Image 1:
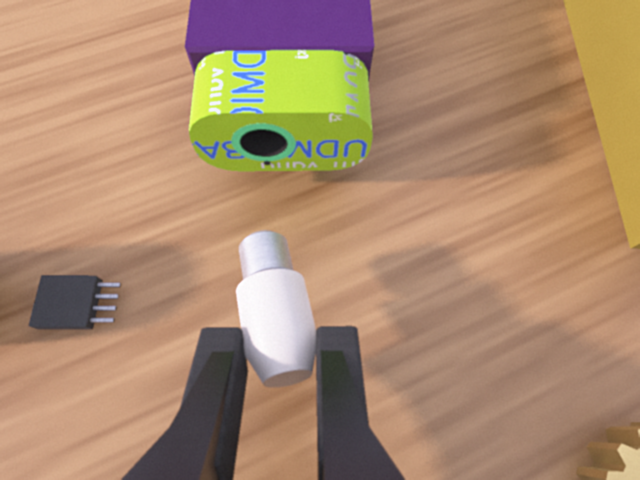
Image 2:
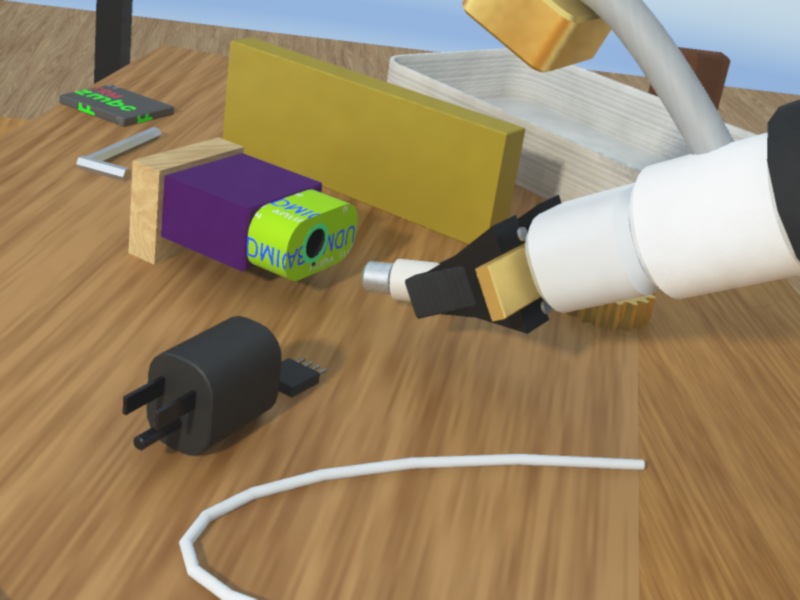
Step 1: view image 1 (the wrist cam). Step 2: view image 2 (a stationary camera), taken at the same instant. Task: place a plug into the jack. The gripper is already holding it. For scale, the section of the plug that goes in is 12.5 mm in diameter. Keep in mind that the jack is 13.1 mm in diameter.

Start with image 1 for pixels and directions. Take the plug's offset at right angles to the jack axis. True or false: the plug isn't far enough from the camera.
False

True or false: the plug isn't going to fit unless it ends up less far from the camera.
True

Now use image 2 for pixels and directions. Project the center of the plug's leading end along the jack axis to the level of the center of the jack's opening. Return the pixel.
(313, 254)

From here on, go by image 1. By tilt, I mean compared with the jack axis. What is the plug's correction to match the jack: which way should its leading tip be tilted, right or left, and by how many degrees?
Right, 10.1 degrees

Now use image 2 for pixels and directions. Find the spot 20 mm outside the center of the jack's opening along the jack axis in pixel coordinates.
(354, 259)

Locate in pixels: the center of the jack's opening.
(315, 243)

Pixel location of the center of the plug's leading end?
(365, 275)

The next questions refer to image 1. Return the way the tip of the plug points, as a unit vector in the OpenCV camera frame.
[-0.22, -0.81, 0.54]

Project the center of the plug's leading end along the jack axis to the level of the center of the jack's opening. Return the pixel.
(264, 154)

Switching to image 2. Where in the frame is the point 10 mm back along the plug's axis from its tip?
(388, 278)

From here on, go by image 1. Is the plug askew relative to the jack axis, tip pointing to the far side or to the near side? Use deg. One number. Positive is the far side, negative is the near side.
12.1

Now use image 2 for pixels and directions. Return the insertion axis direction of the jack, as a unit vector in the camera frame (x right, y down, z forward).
[-0.82, -0.34, 0.45]

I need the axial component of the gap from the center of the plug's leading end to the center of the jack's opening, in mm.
26

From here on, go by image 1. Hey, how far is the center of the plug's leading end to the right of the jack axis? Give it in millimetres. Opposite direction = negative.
0

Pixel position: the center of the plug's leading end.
(262, 240)

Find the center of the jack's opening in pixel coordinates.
(263, 143)

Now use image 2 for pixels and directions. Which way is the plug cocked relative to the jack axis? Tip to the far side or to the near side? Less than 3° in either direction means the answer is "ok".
Near side

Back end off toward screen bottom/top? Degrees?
Toward screen top, 14.7°

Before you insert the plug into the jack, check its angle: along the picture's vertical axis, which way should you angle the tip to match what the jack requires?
Up
